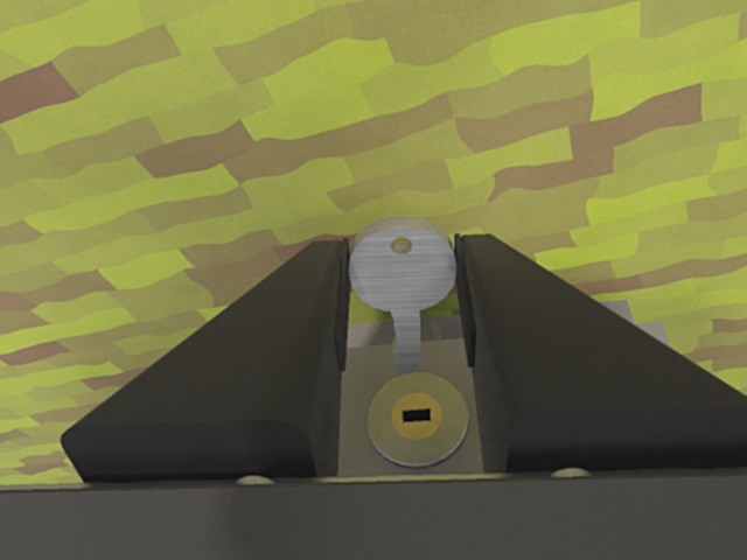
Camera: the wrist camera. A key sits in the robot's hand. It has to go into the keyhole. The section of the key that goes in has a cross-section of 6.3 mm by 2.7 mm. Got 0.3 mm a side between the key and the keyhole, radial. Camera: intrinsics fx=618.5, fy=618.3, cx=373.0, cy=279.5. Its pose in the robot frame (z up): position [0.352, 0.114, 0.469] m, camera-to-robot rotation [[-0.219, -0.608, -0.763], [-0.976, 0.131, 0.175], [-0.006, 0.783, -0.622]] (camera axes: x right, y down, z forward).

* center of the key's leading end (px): x=406, y=369
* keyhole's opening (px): x=416, y=415
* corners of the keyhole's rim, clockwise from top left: x=402, y=410, x=430, y=408, x=431, y=420, x=402, y=422
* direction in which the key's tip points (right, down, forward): [0.06, 0.78, 0.62]
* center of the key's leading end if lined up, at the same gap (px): x=406, y=375
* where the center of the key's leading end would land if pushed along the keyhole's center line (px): x=416, y=409
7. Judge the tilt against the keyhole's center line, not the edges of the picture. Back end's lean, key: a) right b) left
a
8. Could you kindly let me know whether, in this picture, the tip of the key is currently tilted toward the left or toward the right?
The tip is tilted toward the left.
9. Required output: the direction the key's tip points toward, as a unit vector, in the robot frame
[-0.96, 0.15, 0.22]
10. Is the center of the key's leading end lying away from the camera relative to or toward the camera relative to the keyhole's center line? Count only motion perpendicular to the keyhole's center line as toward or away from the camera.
away
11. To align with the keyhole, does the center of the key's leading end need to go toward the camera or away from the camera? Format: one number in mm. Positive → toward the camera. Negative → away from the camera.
2
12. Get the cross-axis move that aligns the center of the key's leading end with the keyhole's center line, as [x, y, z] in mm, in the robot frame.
[0.0, 0.0, 1.6]
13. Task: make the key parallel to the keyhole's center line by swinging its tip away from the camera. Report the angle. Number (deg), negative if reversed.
12
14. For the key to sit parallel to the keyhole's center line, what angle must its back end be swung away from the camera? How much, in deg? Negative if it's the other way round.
-12
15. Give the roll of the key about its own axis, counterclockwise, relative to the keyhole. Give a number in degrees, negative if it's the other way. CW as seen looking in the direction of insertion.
1
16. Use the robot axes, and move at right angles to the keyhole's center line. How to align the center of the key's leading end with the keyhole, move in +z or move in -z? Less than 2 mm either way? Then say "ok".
ok
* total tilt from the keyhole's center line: 14°
